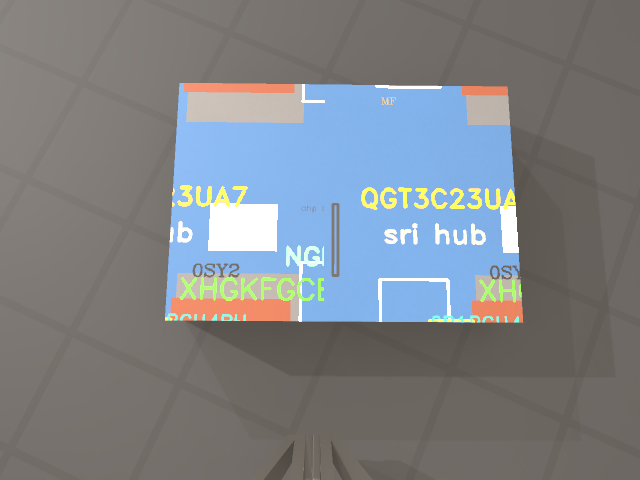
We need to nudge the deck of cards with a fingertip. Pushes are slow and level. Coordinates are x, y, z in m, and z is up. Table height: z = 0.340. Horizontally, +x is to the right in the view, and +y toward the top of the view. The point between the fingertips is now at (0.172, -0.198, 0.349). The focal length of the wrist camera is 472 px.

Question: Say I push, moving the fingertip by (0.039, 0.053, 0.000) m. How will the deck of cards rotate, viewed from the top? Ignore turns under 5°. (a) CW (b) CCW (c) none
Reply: b

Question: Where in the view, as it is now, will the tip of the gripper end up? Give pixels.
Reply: (465, 226)

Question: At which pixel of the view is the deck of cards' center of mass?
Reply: (342, 206)

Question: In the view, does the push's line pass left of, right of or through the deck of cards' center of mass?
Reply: Right of it
